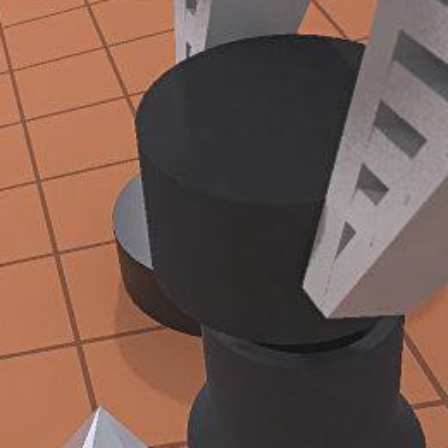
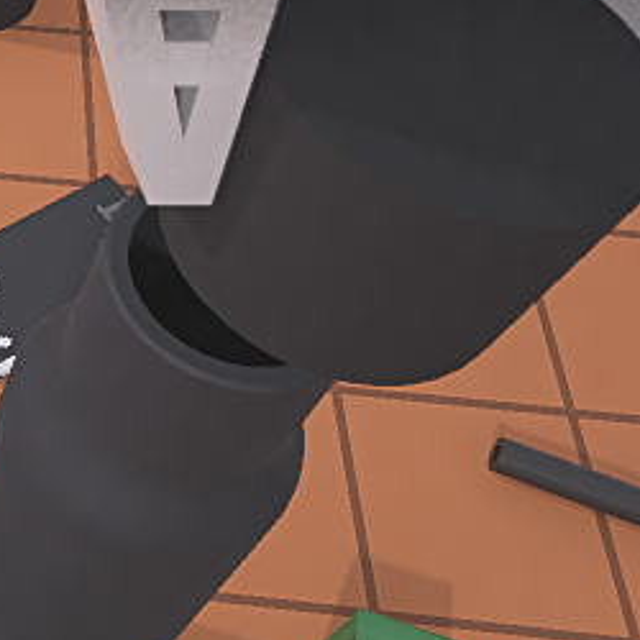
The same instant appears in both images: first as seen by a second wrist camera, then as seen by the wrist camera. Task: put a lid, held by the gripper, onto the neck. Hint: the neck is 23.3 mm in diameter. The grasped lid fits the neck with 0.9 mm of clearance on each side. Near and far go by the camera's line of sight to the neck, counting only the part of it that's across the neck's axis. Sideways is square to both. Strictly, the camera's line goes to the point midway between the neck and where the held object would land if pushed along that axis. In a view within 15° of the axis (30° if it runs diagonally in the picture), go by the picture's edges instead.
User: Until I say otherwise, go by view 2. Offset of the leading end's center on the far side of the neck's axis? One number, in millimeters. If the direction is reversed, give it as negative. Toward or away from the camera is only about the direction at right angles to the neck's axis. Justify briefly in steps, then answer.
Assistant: View 2: leading end at [329, 233], neck at [237, 271]
View 1: leading end at [275, 252], neck at [296, 296]
Let g be the gap along the axis, d the offset away from view 2's camera, and s the offset to the right in view 2
s ≈ 4.5 mm
In view 2 it looks 6.1 mm out along the axis: 0.61 g + 0.79 d - 0.02 s = 6.1
In view 1 it looks 5.0 mm out along the axis: 0.7 g - 0.16 d - 0.7 s = 5.0
Solving: g = 11.4 mm, d = -1.0 mm
Final answer: -1.0

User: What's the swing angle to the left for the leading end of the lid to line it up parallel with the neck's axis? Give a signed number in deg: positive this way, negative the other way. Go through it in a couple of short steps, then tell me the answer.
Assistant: Leading end at [329, 233]
20 mm back along its center line: [453, 70]
If it were straight, that would be at [435, 70]
The difference has a component of 15.7 px to the right
At about 15.96 px/mm, that's 15.7 / 15.96 = 1.0 mm
Its upper end leans asin(1.0 / 20) = 3° that way, so its leading end points to the left
Final answer: -3

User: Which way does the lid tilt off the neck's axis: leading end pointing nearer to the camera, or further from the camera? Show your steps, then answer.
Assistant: If it were straight, the lid would be seen about 41° from end-on
It's seen about 43° from end-on
Its upper end leans 43 - 41 = 2° further from the camera, so its leading end points nearer to the camera
Final answer: Nearer
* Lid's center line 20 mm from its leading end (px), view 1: [275, 120]
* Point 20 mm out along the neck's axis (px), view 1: [293, 172]
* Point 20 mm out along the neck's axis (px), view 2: [318, 132]
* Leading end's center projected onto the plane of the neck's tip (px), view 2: [281, 306]
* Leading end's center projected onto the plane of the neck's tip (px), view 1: [278, 319]

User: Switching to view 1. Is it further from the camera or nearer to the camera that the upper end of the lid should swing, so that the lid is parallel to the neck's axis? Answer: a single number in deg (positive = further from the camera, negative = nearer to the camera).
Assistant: 3
